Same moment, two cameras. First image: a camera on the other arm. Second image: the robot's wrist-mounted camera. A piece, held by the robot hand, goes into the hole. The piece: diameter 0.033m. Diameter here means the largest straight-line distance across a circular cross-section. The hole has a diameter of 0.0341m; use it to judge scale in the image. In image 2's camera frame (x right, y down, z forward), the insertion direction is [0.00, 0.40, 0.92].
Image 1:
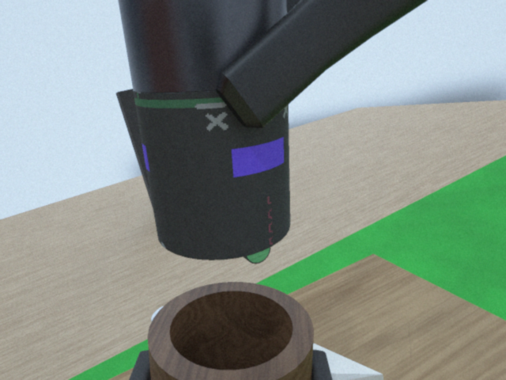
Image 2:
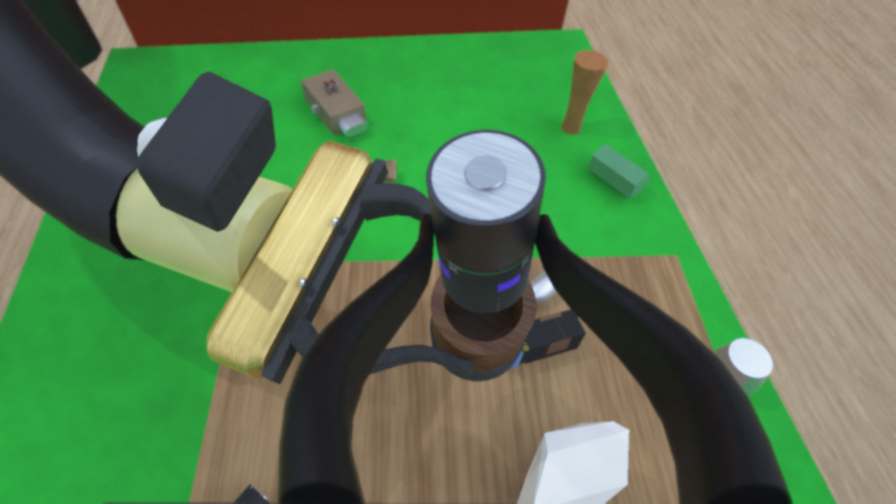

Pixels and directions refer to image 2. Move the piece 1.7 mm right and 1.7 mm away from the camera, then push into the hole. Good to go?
No. That move goes the wrong way. Swing the piece's tail end 4 degrees right and 4 degrees toward the camera, pivoting on its tip. Move the piece 1.7 mm right and 1.7 mm toward the camera. Then slide it straight in.
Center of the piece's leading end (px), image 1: (224, 226)
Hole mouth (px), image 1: (231, 323)
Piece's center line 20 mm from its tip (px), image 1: (217, 148)
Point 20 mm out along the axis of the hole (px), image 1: (231, 258)
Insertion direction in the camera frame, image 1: [-0.01, 0.96, 0.27]
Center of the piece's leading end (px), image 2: (484, 272)
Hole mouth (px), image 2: (483, 302)
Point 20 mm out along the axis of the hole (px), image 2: (486, 287)
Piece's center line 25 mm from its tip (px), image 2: (485, 239)
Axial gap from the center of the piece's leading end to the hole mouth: 30.0 mm
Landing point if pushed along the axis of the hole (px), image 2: (480, 298)
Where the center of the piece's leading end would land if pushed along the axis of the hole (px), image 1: (226, 328)
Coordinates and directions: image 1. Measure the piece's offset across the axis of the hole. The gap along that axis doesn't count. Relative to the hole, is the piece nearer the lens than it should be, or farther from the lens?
Nearer
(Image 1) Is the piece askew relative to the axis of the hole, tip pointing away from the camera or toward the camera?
Away
